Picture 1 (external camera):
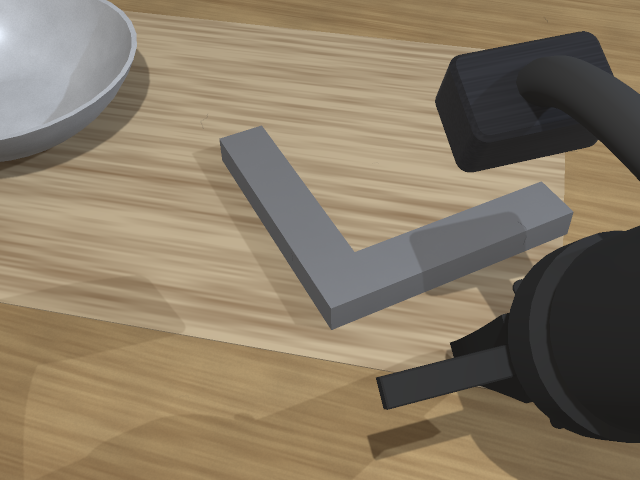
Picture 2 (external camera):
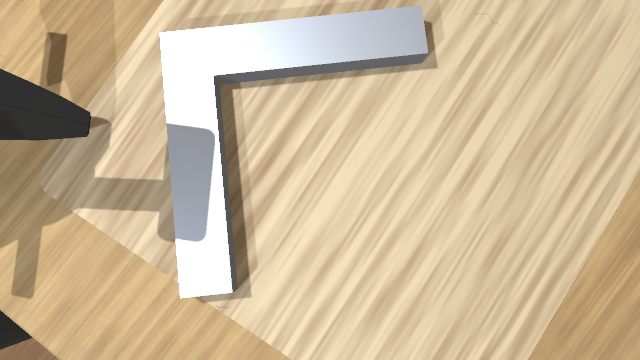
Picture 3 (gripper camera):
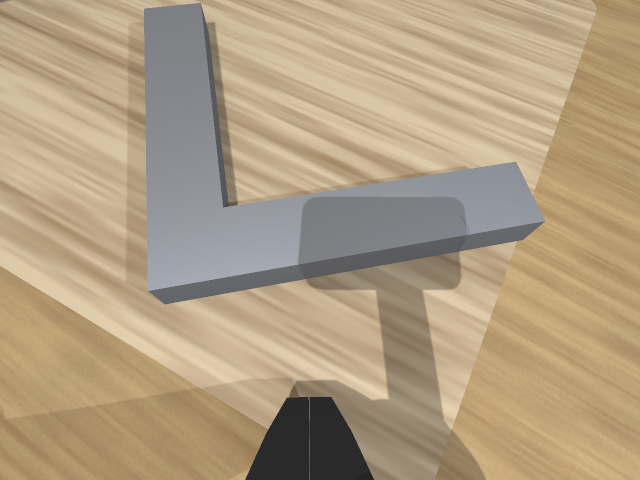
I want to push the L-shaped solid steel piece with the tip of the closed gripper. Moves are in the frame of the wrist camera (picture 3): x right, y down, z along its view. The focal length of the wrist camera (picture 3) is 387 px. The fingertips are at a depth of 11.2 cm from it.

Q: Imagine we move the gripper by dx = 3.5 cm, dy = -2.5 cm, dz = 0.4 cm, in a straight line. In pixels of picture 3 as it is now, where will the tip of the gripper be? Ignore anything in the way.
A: [425, 327]

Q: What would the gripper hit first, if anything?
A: Nothing

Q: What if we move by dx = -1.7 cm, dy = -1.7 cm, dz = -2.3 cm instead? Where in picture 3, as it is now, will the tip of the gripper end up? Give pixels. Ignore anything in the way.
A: [231, 388]

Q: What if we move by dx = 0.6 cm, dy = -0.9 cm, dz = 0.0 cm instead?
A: [329, 388]
